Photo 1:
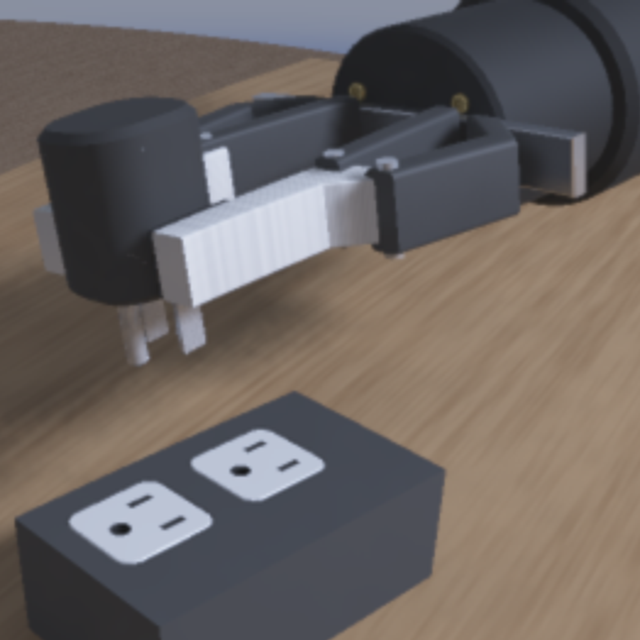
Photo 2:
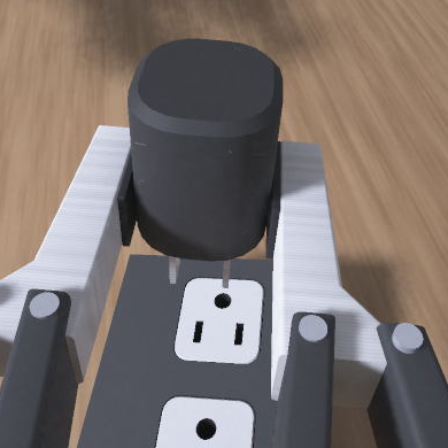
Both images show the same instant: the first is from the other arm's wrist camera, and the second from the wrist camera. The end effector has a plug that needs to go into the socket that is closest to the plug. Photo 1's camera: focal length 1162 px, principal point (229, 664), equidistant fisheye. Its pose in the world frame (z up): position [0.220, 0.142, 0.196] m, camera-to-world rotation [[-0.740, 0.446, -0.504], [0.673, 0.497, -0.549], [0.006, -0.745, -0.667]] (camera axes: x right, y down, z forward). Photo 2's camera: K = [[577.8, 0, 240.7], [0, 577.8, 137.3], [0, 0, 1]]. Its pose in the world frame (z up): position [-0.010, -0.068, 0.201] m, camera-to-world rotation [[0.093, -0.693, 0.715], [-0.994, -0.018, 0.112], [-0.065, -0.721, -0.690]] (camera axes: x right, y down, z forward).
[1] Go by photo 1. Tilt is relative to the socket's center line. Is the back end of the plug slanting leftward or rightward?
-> It slants leftward.

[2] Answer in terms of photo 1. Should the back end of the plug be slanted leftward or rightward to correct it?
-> It should be slanted rightward.

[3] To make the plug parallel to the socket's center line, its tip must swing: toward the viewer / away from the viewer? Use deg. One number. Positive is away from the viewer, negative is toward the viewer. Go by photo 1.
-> 2.6

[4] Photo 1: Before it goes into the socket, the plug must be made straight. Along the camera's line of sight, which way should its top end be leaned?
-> Toward the camera

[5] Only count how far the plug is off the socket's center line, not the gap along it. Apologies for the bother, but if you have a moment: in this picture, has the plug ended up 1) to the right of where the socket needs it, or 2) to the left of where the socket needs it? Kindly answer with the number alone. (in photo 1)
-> 1

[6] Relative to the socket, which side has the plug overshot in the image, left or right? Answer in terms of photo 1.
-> Right

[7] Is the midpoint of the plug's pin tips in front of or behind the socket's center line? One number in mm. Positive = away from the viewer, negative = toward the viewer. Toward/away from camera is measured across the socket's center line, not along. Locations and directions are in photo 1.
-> 5

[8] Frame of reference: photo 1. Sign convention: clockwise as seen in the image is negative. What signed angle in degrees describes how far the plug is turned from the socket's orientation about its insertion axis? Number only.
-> 2.0

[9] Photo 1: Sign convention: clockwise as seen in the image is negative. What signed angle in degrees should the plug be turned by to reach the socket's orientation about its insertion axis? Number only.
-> -2.0
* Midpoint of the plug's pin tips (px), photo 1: (158, 351)
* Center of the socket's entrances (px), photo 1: (139, 519)
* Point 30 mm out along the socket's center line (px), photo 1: (134, 411)
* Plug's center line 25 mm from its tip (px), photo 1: (139, 249)
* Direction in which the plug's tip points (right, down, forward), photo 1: [0.13, 0.76, 0.64]
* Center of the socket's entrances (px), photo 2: (220, 317)
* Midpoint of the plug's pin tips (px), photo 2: (202, 259)
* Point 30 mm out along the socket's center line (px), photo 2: (210, 263)
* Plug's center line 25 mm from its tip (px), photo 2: (204, 189)
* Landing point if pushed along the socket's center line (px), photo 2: (218, 340)
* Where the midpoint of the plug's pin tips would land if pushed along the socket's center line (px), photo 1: (163, 507)
